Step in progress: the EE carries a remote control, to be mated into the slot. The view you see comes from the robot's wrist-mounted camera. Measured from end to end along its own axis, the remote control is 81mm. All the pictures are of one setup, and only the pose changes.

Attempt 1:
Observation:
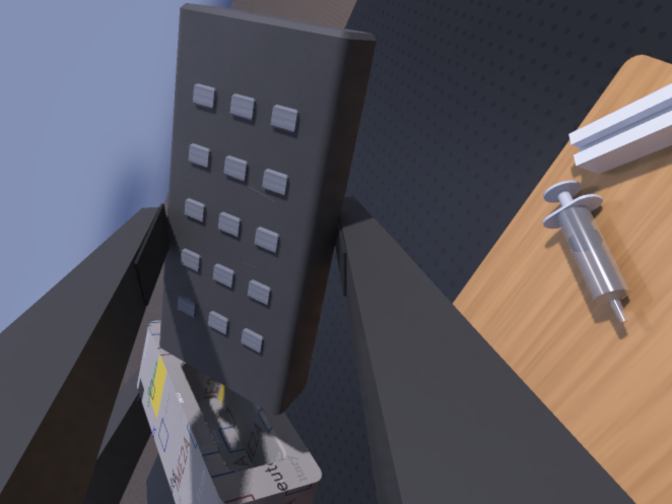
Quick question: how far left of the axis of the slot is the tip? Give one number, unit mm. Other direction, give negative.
2.2

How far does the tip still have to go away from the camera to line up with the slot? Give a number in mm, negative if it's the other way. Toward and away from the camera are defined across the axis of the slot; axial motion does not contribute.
1.6
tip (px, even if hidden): [230, 367]
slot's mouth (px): [229, 405]
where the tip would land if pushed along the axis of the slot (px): [220, 408]
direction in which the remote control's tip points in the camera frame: [-0.15, 0.91, 0.38]
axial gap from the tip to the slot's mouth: 12.7 mm

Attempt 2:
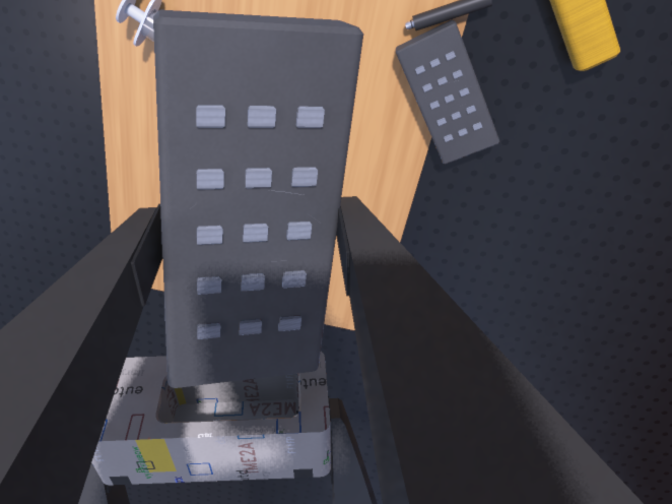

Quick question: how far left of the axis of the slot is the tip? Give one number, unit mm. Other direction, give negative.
-4.7

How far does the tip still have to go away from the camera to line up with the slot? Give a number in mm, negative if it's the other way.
2.8
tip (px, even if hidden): [242, 362]
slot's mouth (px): [229, 393]
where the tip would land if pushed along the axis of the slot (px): [248, 398]
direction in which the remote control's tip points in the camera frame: [-0.08, 0.89, 0.44]
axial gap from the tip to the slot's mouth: 15.5 mm

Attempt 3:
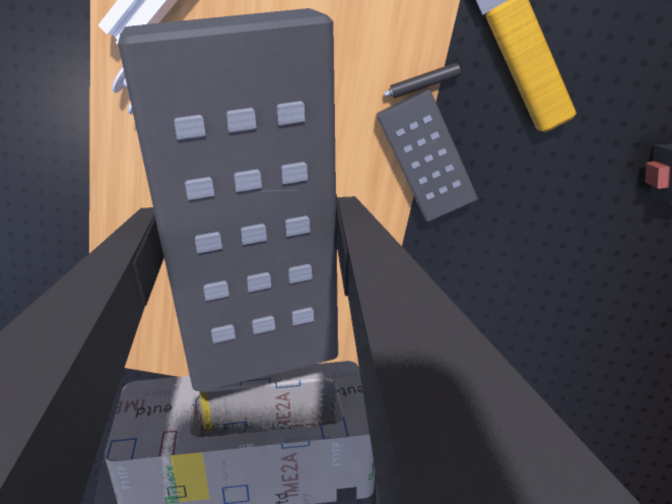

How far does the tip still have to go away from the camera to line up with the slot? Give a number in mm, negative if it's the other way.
-3.7
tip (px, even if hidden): [263, 357]
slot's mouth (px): [266, 405]
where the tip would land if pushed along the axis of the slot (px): [266, 395]
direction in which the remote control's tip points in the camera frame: [0.06, 0.87, 0.48]
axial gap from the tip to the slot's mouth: 12.6 mm

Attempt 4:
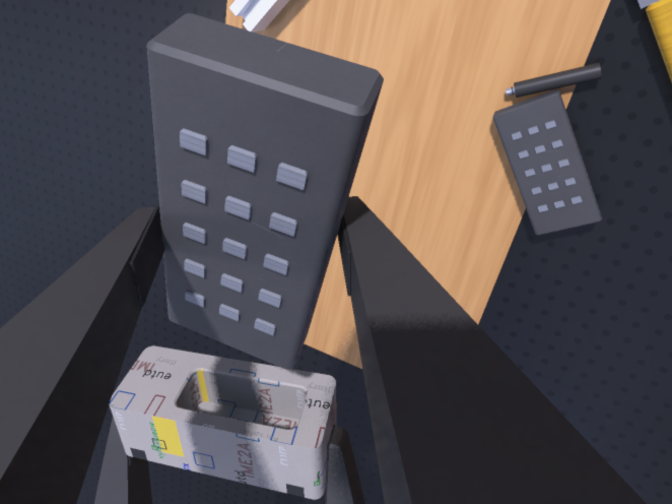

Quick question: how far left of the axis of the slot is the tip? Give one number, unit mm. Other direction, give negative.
-2.2

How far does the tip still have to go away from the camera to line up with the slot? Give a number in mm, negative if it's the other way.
-0.6
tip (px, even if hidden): [238, 325]
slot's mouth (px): [240, 396]
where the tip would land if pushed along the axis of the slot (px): [248, 393]
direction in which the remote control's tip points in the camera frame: [-0.13, 0.69, 0.71]
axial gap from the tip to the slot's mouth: 26.6 mm

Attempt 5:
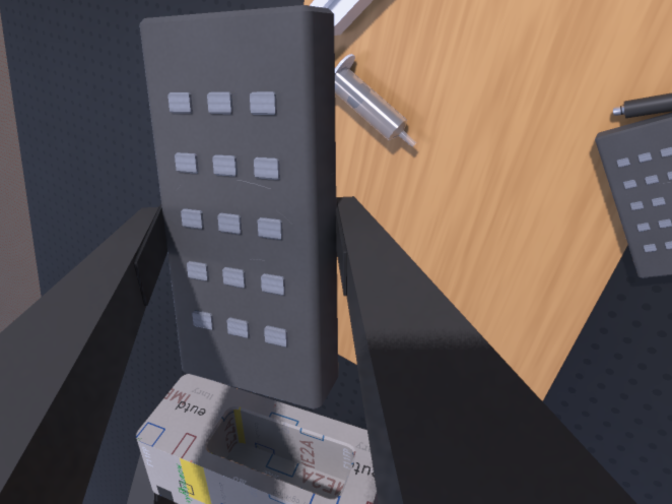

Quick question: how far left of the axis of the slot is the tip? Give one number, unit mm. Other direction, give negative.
2.9

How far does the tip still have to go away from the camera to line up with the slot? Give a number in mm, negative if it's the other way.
-1.5
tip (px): [258, 375]
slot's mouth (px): [279, 448]
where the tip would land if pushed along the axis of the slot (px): [267, 445]
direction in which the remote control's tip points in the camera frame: [0.04, 0.95, 0.31]
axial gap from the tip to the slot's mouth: 25.4 mm

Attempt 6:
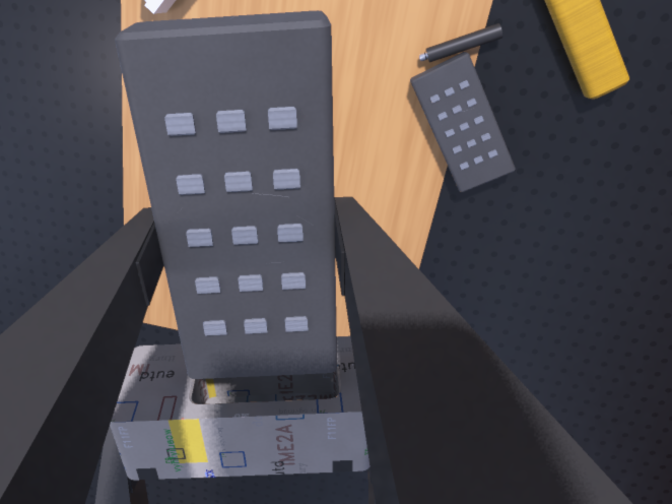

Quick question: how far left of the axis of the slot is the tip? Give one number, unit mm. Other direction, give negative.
0.0

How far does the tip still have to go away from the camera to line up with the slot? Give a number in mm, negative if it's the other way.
0.0
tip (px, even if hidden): [263, 357]
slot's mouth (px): [265, 376]
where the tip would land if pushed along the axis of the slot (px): [265, 376]
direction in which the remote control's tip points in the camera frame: [0.06, 0.87, 0.48]
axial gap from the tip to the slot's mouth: 6.8 mm

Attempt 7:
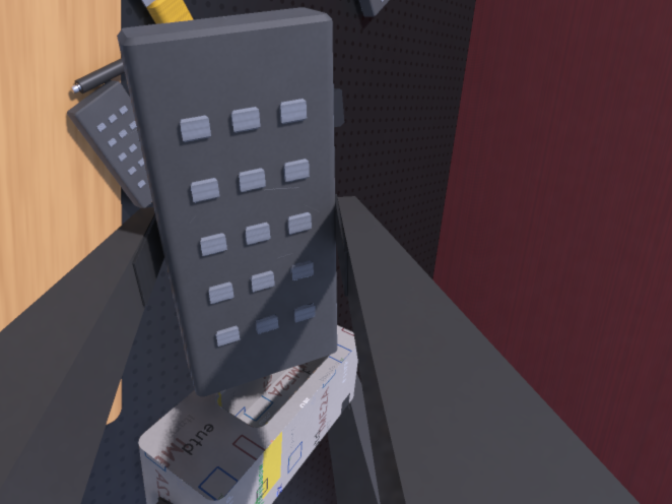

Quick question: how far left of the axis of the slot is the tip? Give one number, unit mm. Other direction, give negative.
4.5

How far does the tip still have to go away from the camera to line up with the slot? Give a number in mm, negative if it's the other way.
6.2
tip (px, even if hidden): [263, 357]
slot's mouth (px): [279, 370]
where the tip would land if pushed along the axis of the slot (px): [262, 387]
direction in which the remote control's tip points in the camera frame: [0.06, 0.87, 0.48]
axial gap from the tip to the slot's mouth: 10.0 mm

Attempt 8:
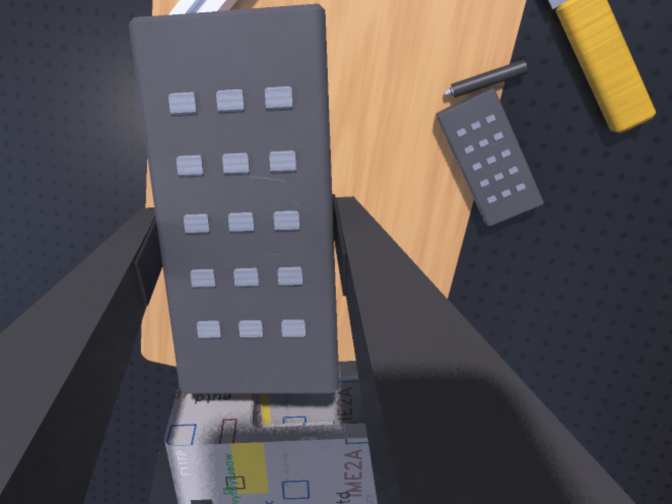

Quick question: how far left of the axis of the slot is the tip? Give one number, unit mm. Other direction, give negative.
15.9

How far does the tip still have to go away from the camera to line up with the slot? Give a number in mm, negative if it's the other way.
1.0
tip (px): [261, 377]
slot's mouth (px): [328, 399]
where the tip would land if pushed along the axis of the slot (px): [264, 407]
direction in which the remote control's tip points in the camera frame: [0.06, 0.96, 0.28]
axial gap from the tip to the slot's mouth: 9.2 mm
